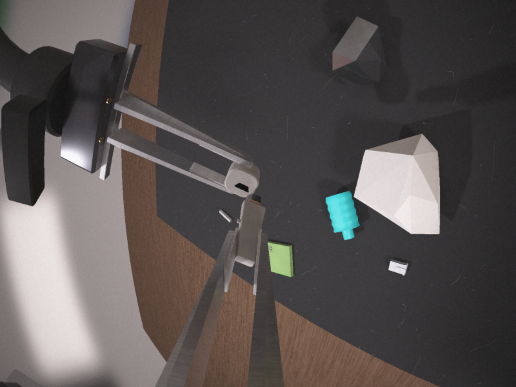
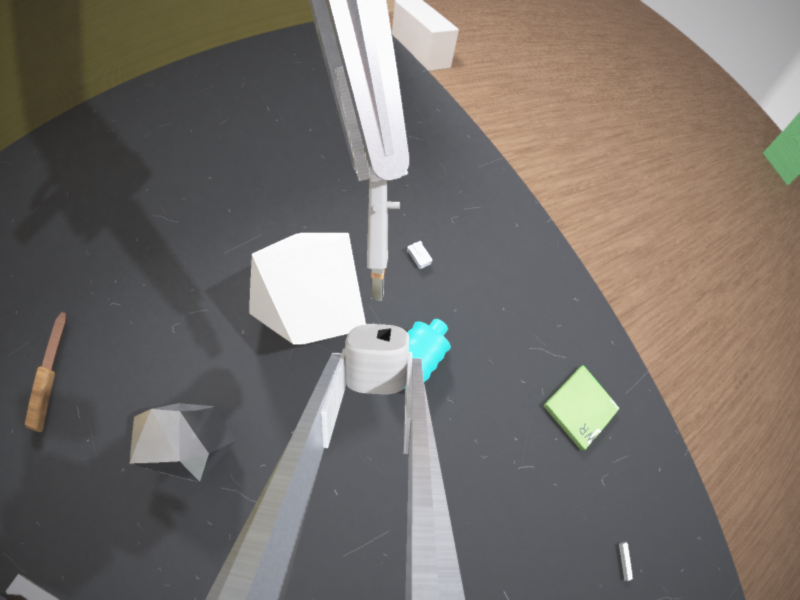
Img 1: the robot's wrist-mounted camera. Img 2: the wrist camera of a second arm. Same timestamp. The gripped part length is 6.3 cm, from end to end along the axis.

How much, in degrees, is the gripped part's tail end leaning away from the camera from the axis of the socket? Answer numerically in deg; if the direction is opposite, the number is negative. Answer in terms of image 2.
-1
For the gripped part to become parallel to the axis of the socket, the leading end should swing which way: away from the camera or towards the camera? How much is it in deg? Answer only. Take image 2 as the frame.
Towards, 1°
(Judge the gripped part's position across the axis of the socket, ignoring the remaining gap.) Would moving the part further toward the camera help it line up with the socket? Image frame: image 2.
Yes
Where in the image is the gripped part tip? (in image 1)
[255, 197]
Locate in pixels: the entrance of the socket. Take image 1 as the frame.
[242, 187]
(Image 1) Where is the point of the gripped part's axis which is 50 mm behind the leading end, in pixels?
[247, 244]
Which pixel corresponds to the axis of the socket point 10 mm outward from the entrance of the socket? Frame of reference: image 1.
[240, 194]
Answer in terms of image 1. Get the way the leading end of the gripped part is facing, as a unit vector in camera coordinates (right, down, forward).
[0.08, -0.50, 0.86]
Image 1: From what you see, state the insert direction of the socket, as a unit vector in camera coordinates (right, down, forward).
[0.07, -0.53, 0.84]
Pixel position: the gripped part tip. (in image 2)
[377, 295]
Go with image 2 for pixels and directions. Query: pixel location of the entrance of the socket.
[383, 334]
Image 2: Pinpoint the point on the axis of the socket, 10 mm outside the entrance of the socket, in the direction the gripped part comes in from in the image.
[384, 308]
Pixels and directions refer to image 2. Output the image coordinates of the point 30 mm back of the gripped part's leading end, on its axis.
[378, 215]
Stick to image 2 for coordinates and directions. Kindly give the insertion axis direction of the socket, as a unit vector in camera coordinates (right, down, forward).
[-0.05, 0.94, 0.33]
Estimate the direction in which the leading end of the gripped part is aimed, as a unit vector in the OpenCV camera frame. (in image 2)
[-0.02, 0.94, 0.35]
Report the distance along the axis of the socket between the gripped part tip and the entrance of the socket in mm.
11.0 mm
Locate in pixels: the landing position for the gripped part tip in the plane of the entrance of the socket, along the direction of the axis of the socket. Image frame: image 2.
[376, 323]
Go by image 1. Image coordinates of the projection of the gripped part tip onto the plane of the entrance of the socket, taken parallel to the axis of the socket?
[256, 189]
